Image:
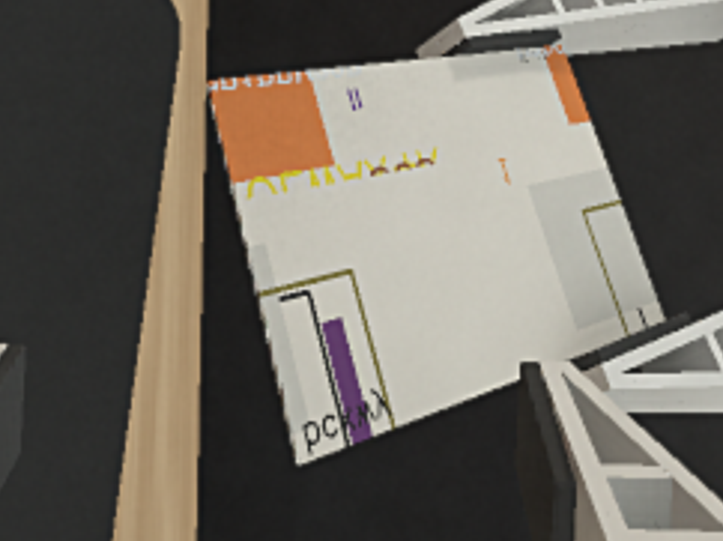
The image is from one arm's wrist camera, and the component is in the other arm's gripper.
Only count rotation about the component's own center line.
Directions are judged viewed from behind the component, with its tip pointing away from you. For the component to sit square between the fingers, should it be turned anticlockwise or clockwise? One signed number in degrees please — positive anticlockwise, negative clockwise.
-4
